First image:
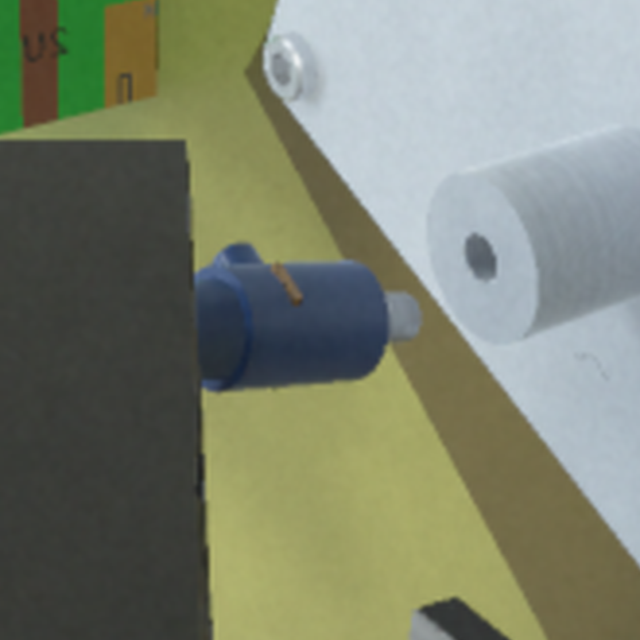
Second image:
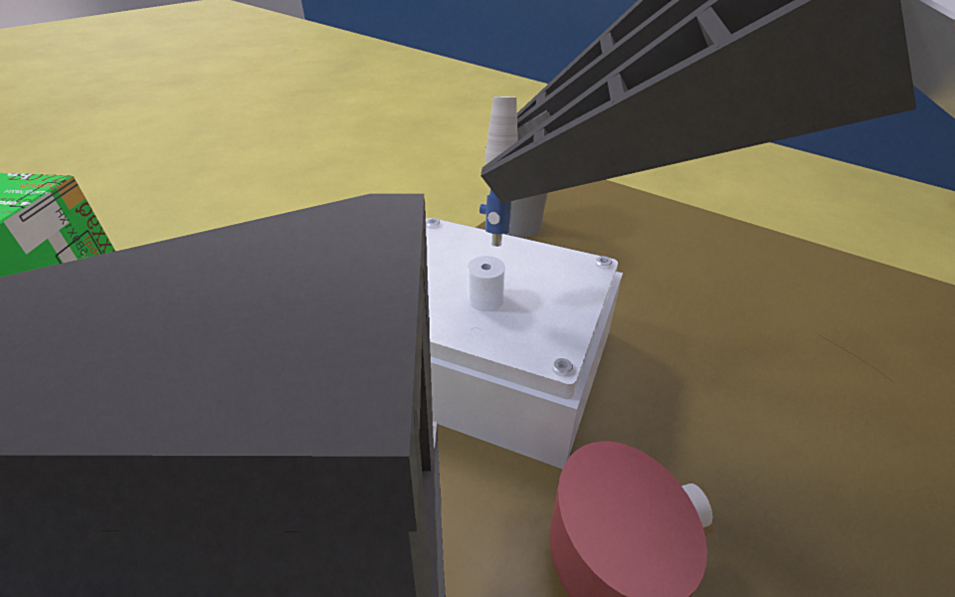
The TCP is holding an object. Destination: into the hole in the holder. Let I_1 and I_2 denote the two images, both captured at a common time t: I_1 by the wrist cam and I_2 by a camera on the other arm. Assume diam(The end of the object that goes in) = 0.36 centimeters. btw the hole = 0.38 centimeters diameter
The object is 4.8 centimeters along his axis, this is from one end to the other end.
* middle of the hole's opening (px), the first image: [480, 259]
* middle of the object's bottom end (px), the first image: [404, 317]
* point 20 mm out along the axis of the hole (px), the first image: [255, 333]
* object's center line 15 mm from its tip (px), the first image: [237, 327]
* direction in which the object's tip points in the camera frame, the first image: [0.75, 0.01, 0.66]
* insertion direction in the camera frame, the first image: [0.81, -0.23, 0.53]
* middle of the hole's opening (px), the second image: [486, 266]
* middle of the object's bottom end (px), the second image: [496, 245]
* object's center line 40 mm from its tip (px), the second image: [503, 123]
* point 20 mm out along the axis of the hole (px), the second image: [486, 218]
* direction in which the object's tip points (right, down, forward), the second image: [-0.04, 0.91, 0.41]
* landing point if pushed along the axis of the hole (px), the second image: [496, 267]
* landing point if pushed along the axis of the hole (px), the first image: [509, 281]

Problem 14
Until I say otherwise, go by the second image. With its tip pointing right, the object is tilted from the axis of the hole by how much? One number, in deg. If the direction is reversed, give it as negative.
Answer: -2

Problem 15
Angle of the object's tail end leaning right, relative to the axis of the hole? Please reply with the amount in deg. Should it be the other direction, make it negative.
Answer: +2

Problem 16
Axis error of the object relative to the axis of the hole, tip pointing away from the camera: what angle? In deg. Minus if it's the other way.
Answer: -16

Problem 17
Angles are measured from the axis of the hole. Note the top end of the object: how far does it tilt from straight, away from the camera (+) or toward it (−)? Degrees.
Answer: 16°

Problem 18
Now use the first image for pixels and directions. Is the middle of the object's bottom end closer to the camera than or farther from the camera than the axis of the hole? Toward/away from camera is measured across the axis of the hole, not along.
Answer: closer

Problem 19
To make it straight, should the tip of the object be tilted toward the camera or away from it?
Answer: The tip should be tilted 11° toward the camera.
